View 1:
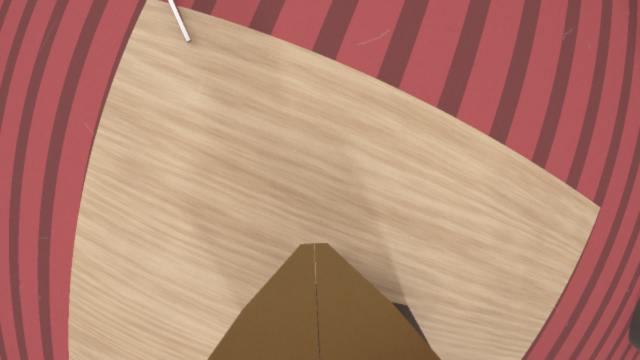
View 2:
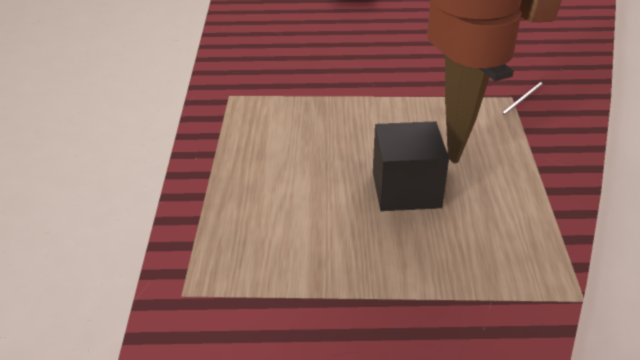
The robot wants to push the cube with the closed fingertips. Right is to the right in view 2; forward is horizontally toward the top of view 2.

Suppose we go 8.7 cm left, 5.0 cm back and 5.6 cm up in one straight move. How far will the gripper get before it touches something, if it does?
About 1.9 cm
